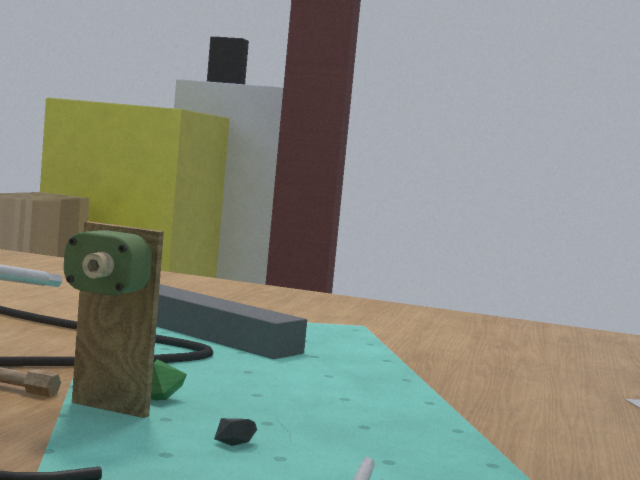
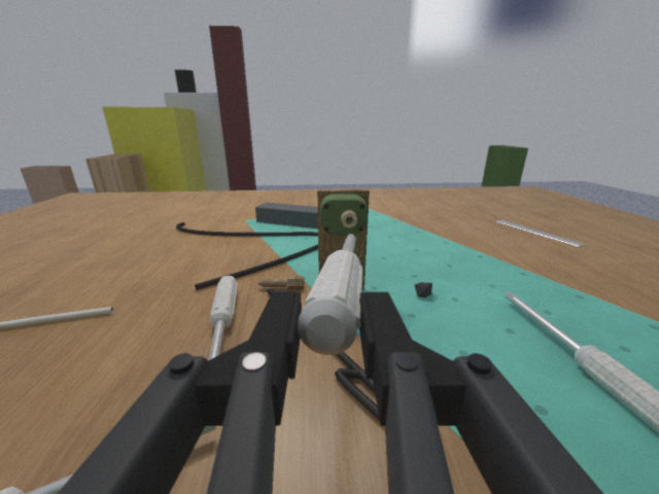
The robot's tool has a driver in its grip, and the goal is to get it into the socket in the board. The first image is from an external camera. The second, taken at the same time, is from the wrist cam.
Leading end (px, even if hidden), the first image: (57, 280)
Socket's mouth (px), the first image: (93, 265)
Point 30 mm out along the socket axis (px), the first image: (57, 271)
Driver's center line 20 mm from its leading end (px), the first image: (28, 276)
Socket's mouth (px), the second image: (349, 220)
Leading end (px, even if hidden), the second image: (351, 238)
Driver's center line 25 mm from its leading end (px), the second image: (349, 244)
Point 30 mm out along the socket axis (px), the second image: (351, 232)
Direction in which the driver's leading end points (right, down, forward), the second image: [0.11, -0.21, 0.97]
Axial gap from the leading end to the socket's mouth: 29.0 mm
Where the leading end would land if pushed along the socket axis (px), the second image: (349, 225)
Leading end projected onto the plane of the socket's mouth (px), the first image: (92, 274)
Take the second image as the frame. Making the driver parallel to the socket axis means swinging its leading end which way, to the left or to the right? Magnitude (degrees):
4 degrees left
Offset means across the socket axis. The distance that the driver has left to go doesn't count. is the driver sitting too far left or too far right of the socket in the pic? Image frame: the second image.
too far left
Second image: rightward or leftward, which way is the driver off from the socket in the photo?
leftward
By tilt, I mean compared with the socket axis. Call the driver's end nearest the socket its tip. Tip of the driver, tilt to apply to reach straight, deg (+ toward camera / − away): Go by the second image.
12°
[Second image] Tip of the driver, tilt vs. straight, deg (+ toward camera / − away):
-12°
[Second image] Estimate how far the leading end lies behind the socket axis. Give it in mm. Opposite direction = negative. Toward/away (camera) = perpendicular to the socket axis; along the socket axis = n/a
+4.5
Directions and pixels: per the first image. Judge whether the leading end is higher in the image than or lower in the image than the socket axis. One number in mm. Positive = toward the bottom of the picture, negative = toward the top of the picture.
+4.4
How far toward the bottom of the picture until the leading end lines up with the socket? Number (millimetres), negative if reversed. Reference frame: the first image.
-4.4
